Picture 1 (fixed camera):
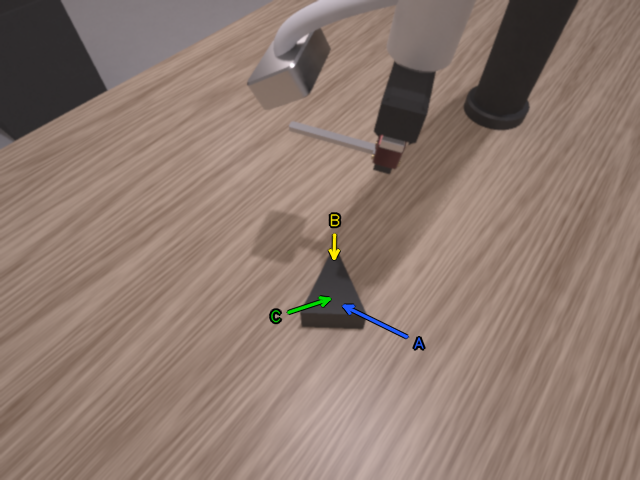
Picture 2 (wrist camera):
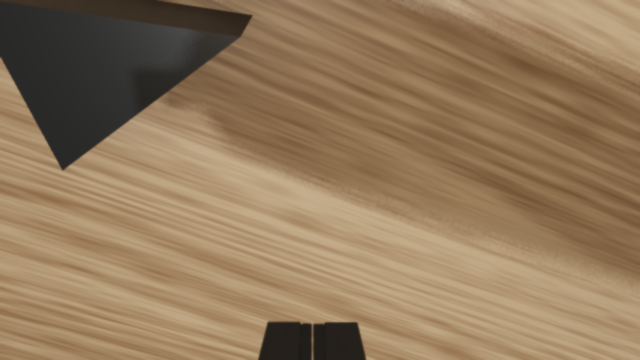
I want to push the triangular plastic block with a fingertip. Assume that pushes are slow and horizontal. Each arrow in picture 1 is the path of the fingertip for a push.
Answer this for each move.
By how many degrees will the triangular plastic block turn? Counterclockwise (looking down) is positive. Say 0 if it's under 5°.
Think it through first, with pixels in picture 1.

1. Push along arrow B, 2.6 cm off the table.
Center of mass: [333, 296]
Path: [334, 234] to [334, 258]
The line of the push goes through the center of mass.
That leaves almost no lever to turn it.
Answer: 0
